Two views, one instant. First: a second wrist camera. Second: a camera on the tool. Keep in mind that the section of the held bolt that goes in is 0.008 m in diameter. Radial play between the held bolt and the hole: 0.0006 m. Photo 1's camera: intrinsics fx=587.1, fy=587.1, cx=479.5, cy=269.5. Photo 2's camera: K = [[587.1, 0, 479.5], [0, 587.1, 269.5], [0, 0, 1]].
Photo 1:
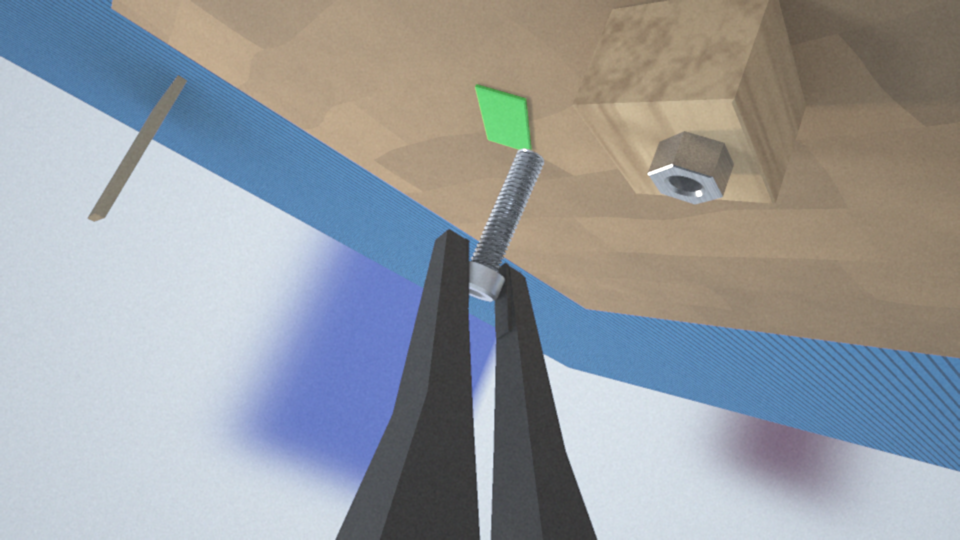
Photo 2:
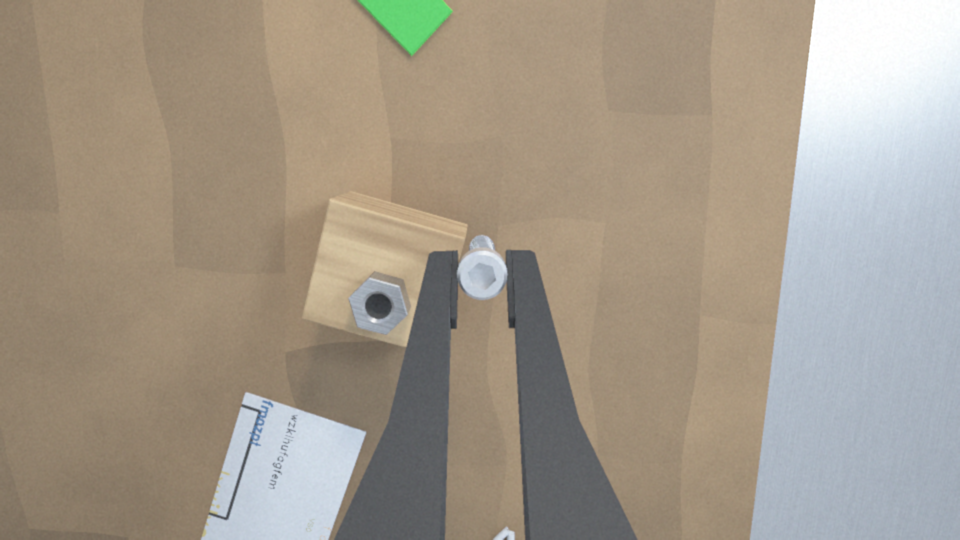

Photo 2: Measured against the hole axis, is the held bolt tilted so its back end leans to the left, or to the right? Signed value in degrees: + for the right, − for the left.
0

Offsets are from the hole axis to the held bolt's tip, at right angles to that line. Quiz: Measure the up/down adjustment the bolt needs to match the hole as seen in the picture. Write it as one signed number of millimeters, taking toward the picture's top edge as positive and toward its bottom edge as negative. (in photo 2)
-21.9 mm

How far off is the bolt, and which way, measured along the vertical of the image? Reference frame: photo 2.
21.9 mm toward the top

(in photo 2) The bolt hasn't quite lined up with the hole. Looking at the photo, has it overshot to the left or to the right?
It has overshot to the right.

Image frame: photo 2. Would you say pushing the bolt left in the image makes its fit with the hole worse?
No

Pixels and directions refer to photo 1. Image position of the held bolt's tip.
(531,156)

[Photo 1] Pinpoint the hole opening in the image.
(684,186)

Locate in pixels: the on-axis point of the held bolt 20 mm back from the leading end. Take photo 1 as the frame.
(503,221)

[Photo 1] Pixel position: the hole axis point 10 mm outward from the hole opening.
(672,218)

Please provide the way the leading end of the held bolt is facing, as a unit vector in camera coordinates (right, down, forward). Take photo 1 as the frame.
[0.38, -0.90, 0.22]

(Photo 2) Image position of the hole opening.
(377,307)

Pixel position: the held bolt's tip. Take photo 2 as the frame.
(481,247)

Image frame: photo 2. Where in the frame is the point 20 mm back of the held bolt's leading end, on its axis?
(482,260)

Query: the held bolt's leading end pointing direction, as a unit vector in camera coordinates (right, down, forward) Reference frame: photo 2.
[0.00, -0.21, 0.98]

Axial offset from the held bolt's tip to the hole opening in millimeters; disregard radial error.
9.2 mm

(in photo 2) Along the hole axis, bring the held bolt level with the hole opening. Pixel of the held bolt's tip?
(481,242)

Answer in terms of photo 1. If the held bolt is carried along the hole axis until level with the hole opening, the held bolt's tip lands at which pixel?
(543,127)

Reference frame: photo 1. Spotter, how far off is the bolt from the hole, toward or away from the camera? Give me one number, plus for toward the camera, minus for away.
+5.3 mm

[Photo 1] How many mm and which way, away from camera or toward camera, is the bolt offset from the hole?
5.3 mm toward the camera.
